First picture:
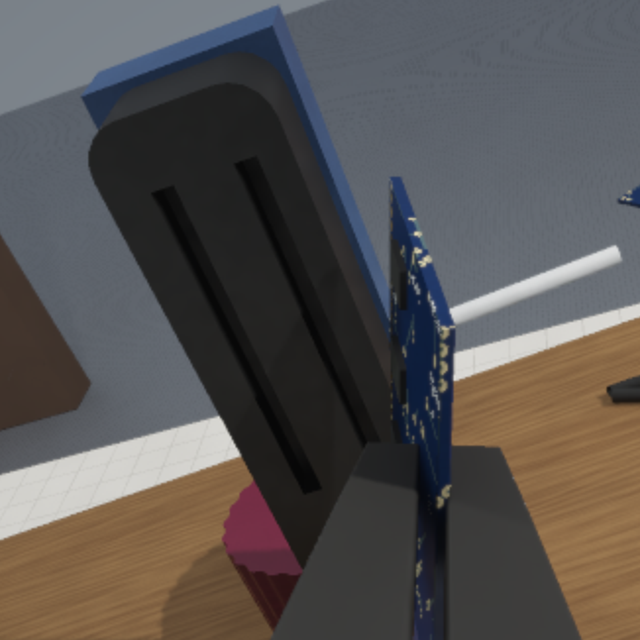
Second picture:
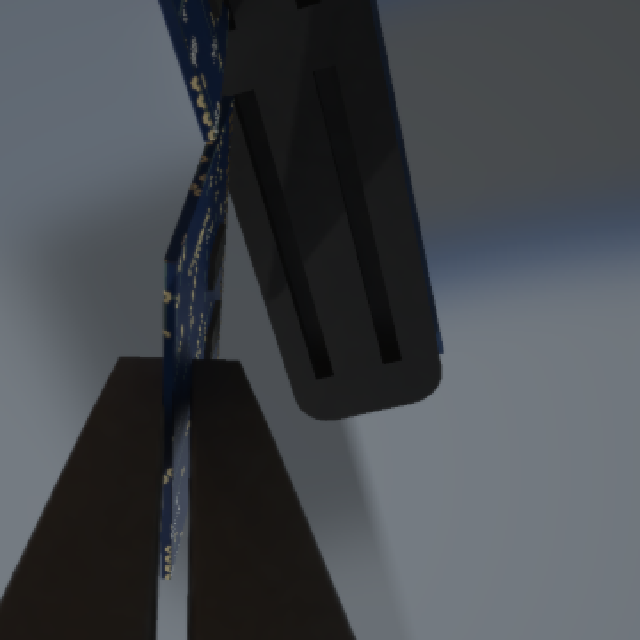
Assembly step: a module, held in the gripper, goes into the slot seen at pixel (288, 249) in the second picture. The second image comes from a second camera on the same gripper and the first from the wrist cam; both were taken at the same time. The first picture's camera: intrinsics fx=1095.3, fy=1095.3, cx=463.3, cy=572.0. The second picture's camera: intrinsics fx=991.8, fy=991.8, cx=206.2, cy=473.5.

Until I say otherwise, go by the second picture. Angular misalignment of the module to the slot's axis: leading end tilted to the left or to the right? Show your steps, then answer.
Leading end at (220, 255)
30 mm back along its center line: (191, 356)
If it were straight, that would be at (212, 353)
The difference has a component of 20.9 px to the left
At about 6.79 px/mm, that's 20.9 / 6.79 = 3.1 mm
Its rear end leans asin(3.1 / 30) = 6° that way, so its leading end points to the right
=> right
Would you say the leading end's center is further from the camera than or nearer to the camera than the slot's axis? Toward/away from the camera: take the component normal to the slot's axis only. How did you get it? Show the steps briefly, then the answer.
The second picture: leading end at (220, 255), slot at (288, 249)
The first picture: leading end at (395, 353), slot at (320, 330)
Let g be the gap along the axis, d the offset away from the second picture's camera, and s the offset to the right in the second picture
s ≈ -11.6 mm
In the second picture it looks 0.4 mm out along the axis: 0.47 g + 0.88 d + 0.06 s = 0.4
In the first picture it looks 2.0 mm out along the axis: 0.45 g - 0.88 d + 0.15 s = 2.0
Solving: g = 5.3 mm, d = -1.6 mm
=> nearer
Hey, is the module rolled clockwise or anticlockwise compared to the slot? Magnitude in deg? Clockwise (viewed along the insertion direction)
clockwise, 20 deg
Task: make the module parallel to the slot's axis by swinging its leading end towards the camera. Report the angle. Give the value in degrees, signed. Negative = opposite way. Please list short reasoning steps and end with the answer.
Leading end at (220, 255)
30 mm back along its center line: (191, 356)
If it were straight, that would be at (212, 353)
The difference has a component of 4.1 px further from the camera
At about 5.69 px/mm, that's 4.1 / 5.69 = 0.7 mm
Its rear end leans asin(0.7 / 30) = 1° that way, so its leading end points nearer to the camera
=> -1
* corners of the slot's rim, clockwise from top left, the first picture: (233, 163), (256, 155), (392, 468), (372, 473)
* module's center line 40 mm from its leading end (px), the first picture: (430, 493)
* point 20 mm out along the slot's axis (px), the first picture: (314, 394)
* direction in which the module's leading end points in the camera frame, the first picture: [-0.16, -0.60, 0.78]
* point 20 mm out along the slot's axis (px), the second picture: (289, 309)
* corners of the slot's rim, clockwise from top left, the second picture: (231, 95), (253, 89), (334, 375), (316, 379)
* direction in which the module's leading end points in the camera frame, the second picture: [0.15, -0.66, 0.73]
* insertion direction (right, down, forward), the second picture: [0.05, -0.65, 0.76]
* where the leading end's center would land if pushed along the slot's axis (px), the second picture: (221, 240)
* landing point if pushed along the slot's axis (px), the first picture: (394, 337)
